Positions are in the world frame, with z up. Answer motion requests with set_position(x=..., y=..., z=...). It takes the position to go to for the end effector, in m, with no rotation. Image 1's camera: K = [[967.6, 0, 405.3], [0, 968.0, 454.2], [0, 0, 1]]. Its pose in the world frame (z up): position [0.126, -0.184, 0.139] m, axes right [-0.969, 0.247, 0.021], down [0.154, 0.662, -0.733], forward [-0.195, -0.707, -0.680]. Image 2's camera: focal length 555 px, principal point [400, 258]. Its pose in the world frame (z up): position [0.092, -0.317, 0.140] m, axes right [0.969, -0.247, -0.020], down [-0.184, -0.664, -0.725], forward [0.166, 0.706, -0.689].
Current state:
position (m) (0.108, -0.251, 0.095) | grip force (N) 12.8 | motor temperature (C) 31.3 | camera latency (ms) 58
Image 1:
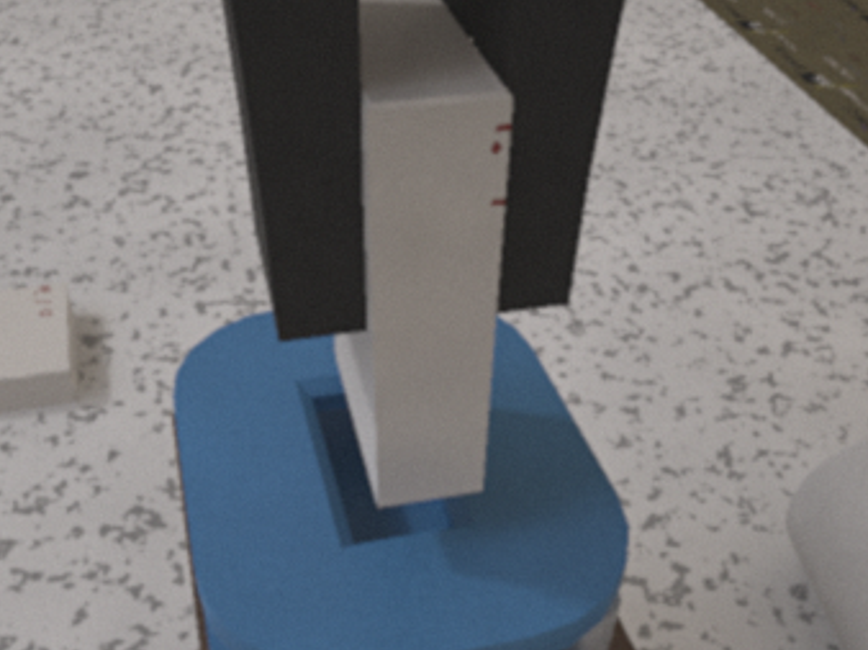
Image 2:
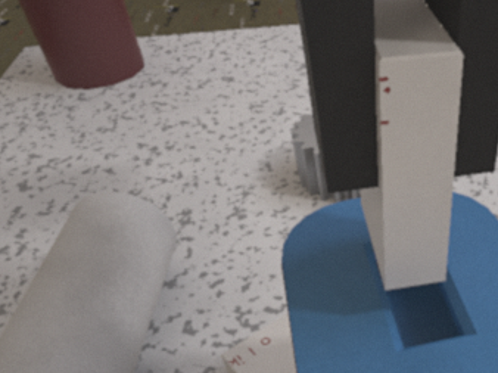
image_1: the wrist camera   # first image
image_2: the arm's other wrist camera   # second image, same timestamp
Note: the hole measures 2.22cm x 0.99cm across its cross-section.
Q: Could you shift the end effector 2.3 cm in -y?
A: set_position(x=0.108, y=-0.274, z=0.095)

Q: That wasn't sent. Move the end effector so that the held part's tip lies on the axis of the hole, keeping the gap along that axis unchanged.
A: set_position(x=0.109, y=-0.255, z=0.095)

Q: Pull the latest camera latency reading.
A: 58 ms
